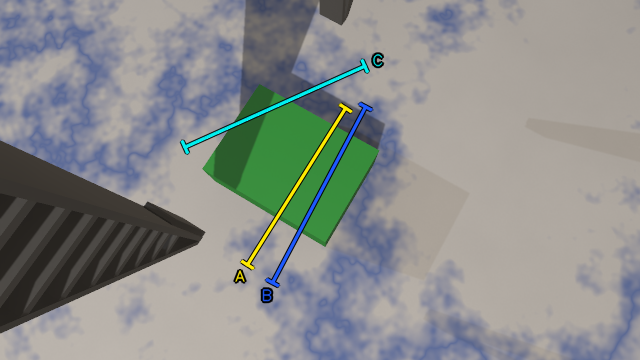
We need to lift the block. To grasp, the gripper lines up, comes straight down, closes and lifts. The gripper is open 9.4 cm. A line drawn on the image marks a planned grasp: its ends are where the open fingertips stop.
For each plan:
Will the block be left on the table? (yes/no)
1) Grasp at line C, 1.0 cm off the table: yes
